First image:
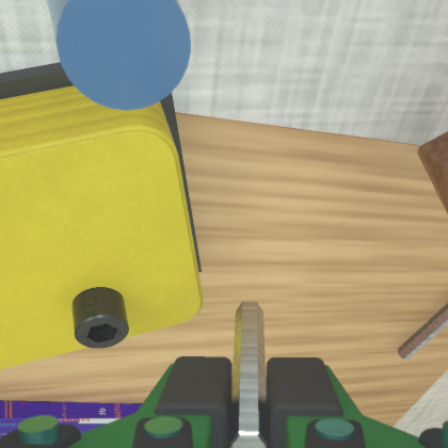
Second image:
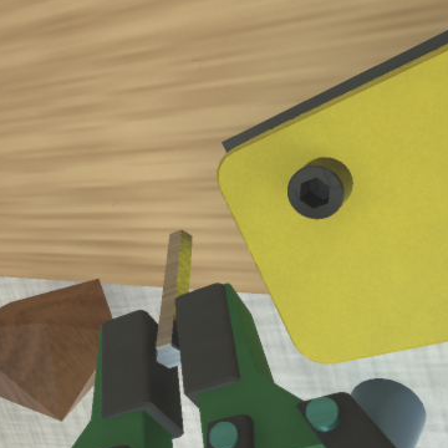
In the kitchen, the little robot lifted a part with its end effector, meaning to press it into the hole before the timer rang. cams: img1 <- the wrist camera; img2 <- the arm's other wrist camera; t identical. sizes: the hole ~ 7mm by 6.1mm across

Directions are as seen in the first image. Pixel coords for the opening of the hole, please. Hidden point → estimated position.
(102, 333)

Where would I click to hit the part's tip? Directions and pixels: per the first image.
(249, 310)

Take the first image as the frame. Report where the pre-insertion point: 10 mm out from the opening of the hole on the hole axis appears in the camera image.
(107, 370)

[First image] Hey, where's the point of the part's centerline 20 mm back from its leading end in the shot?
(249, 363)

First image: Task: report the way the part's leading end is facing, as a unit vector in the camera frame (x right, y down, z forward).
[0.02, -0.51, 0.86]

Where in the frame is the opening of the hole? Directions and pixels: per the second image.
(314, 193)

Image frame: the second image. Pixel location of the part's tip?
(180, 239)

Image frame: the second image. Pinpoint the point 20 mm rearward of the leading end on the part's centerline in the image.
(176, 287)

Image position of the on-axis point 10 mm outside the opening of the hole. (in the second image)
(301, 205)

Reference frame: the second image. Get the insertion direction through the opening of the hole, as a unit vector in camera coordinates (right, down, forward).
[0.54, -0.32, 0.78]

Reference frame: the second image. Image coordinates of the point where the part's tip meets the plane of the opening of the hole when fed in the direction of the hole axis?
(185, 236)

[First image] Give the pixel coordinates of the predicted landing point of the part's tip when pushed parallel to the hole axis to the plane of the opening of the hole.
(246, 301)

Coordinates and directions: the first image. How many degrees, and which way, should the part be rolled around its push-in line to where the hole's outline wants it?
6° counterclockwise.

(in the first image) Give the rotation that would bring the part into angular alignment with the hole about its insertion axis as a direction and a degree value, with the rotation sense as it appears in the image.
anticlockwise 6 deg

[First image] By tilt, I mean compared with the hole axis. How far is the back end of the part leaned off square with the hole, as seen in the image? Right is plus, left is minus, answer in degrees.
-14°

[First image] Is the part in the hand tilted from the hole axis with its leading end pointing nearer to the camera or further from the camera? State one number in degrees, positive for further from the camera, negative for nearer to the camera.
21

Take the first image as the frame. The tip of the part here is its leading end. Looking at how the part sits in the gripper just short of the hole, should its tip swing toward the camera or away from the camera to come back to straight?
Its tip should swing 21° toward the camera.
